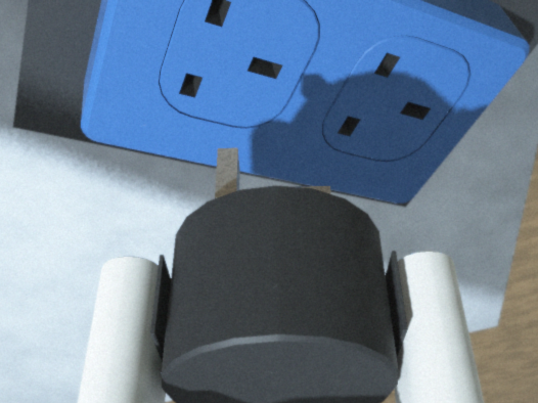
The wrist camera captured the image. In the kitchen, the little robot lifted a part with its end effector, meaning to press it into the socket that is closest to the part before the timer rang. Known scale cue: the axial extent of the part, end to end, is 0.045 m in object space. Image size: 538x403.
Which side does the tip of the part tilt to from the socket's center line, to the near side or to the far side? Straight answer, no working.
Near side
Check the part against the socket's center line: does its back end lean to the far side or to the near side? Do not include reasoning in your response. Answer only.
Far side
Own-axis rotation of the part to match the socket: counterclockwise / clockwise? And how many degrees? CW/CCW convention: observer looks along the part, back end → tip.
Clockwise, 24.4°
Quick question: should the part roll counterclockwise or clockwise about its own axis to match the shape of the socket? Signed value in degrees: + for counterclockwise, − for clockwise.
-24.4
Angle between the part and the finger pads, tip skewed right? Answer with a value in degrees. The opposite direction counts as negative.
0.0
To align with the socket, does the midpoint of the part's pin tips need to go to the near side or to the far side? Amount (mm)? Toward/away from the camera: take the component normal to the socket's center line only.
Near side, 3.8 mm
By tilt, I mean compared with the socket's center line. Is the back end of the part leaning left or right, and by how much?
Left, 8.6°
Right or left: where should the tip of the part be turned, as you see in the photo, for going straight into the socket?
left
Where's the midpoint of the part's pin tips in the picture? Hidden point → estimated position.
x=276, y=191
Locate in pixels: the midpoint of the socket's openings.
x=238, y=60
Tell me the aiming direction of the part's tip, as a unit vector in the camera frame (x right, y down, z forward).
[-0.01, -0.83, 0.56]
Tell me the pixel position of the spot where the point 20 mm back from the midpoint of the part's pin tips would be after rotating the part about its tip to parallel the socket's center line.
x=292, y=263
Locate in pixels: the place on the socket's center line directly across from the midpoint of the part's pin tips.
x=262, y=181
